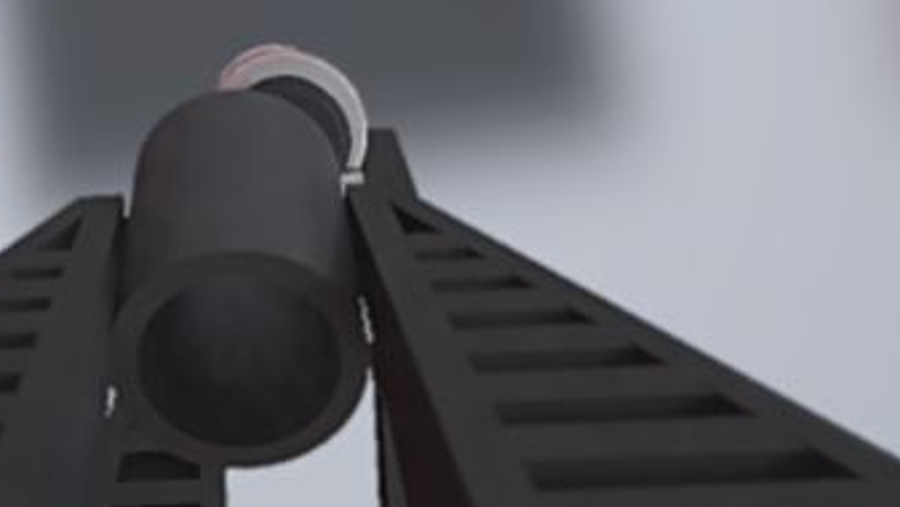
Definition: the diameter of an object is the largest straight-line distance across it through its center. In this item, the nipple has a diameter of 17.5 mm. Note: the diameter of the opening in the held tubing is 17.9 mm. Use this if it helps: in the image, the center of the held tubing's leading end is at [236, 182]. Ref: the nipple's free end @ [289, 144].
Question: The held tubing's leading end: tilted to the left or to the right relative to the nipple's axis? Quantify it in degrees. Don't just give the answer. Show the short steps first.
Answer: Leading end at [236, 182]
30 mm back along its center line: [238, 342]
If it were straight, that would be at [235, 224]
The difference has a component of 2.7 px to the right
At about 11.31 px/mm, that's 2.7 / 11.31 = 0.2 mm
Its rear end leans asin(0.2 / 30) = 0° that way
Final answer: 0 degrees
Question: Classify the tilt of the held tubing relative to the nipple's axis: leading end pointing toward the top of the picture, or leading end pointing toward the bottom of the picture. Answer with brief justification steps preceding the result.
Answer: Leading end at [236, 182]
30 mm back along its center line: [238, 342]
If it were straight, that would be at [235, 224]
The difference has a component of 122.5 px toward the bottom of the picture
At about 11.28 px/mm, that's 122.5 / 11.28 = 10.9 mm
Its rear end leans asin(10.9 / 30) = 21° that way, so its leading end points toward the top of the picture
Final answer: Up
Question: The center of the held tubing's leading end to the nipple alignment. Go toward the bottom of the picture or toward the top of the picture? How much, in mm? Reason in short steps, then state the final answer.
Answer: Leading end at [236, 182], nipple at [289, 144]
Gap along the axis ≈ 29.9 mm
Pushed straight on, it lands at [237, 155]
Its miss has a component of 11.1 px toward the bottom of the picture
Scale that way ≈ 7.39 px/mm
Offset = 11.1 / 7.39 = 1.5 mm
Final answer: Up, 1.5 mm
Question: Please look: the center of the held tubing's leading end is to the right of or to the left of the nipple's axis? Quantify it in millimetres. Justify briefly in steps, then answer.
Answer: Leading end at [236, 182], nipple at [289, 144]
Gap along the axis ≈ 29.9 mm
Pushed straight on, it lands at [237, 155]
Its miss has a component of 52.6 px to the left
Scale that way ≈ 7.41 px/mm
Offset = 52.6 / 7.41 = 7.1 mm
Final answer: Left, 7.1 mm
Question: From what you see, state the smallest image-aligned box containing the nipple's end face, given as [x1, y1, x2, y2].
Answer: [239, 94, 340, 194]
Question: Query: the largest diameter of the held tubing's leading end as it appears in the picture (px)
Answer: 205 px
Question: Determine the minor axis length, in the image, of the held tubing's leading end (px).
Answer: 181 px
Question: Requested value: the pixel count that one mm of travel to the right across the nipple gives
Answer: 7.4
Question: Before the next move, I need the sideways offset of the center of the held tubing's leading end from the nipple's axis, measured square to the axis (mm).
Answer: 7.3 mm
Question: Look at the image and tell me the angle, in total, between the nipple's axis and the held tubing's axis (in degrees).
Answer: 21 degrees
